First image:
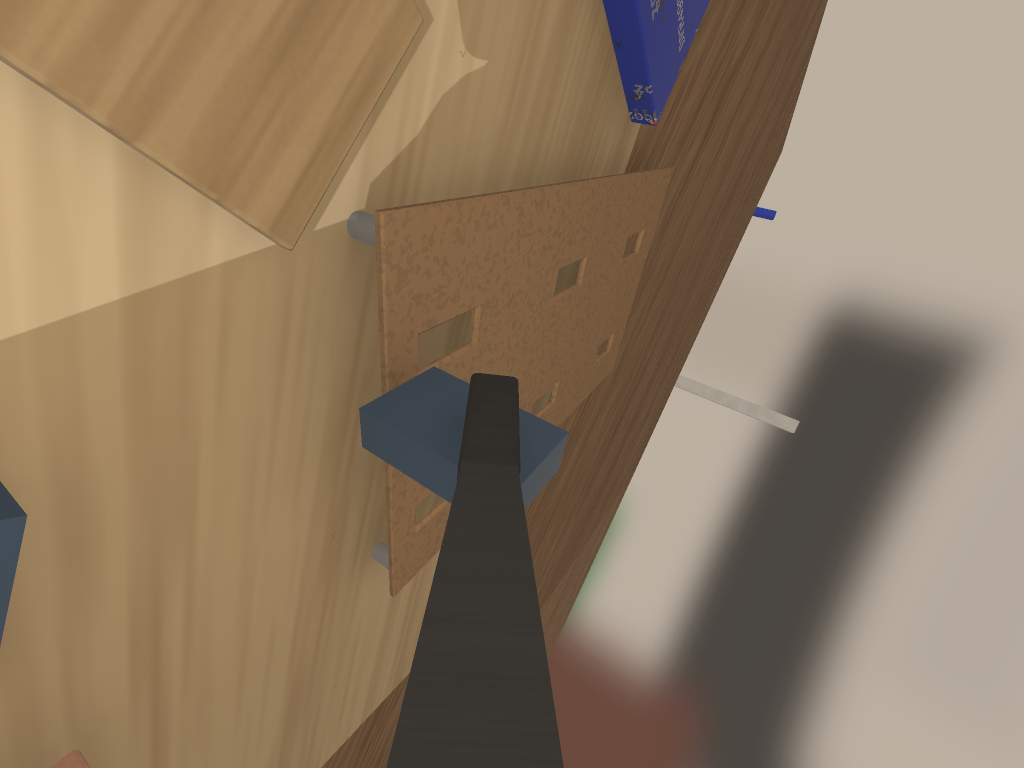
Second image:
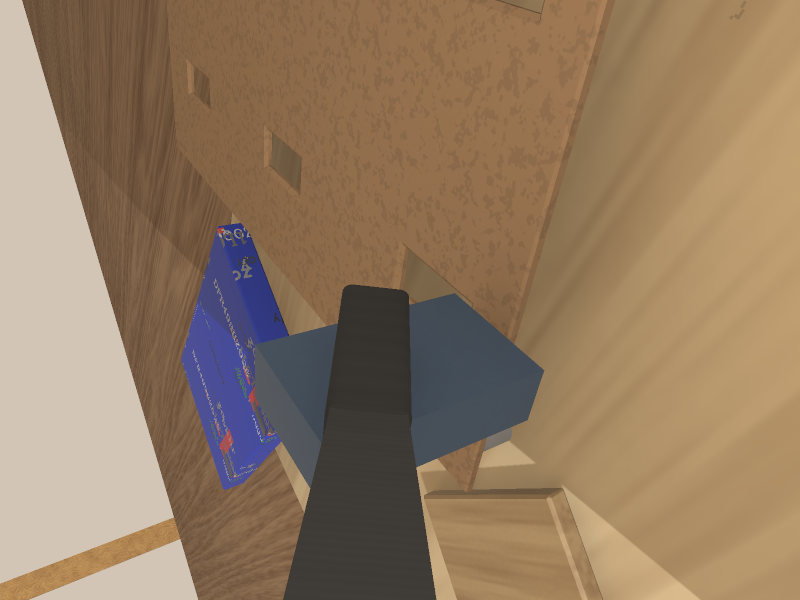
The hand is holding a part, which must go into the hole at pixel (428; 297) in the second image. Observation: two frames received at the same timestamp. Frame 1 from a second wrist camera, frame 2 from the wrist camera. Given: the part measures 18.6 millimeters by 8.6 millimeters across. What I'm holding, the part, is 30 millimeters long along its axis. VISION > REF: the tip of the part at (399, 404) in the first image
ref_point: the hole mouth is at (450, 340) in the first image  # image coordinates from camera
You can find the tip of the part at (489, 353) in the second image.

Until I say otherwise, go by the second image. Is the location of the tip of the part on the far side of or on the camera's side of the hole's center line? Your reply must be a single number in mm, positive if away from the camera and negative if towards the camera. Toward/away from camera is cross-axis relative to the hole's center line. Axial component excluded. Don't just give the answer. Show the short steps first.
The second image: tip at (489, 353), hole at (428, 297)
The first image: tip at (399, 404), hole at (450, 340)
Let g be the gap along the axis, d the offset away from the second image's camera, and s the offset downward in the second image
s ≈ 10.7 mm
In the second image it looks -6.2 mm out along the axis: 0.83 g + 0.55 d - 0.03 s = -6.2
In the first image it looks 14.8 mm across the axis (down is positive): -0.98 d - 0.21 s = 14.8
Solving: g = 4.4 mm, d = -17.4 mm
So: -17.4
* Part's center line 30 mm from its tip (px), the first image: (537, 480)
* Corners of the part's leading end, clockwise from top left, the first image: (359, 408), (433, 366), (432, 401), (362, 446)
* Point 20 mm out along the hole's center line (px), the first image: (527, 375)
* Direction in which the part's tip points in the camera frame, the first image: [-0.83, -0.39, 0.39]
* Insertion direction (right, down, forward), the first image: [-0.83, -0.39, 0.39]
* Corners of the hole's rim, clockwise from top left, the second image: (401, 247), (468, 305), (458, 350), (395, 290)
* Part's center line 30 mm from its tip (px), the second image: (287, 421)
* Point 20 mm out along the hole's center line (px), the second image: (321, 324)
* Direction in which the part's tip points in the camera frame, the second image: [0.83, -0.21, 0.51]
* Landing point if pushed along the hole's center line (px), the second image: (513, 345)
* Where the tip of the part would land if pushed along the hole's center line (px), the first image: (382, 394)
